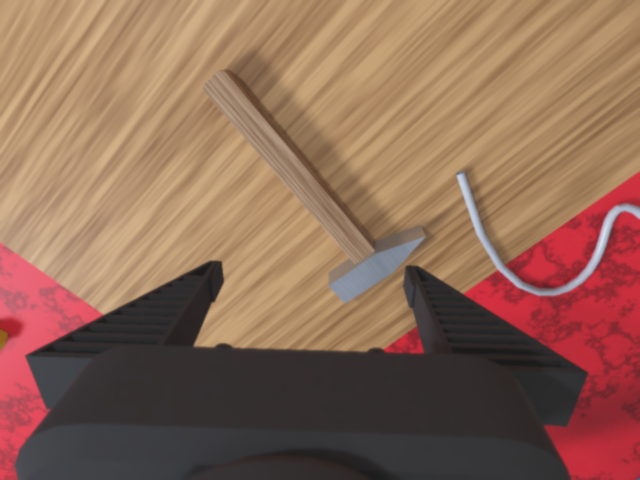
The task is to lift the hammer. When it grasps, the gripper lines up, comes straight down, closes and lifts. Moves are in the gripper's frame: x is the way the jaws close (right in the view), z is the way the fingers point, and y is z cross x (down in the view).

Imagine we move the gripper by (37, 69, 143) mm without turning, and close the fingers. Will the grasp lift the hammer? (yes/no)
yes

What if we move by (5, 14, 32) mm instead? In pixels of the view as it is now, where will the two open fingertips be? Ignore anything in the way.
(252, 262) and (400, 266)

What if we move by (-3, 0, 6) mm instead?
(218, 263) and (393, 267)
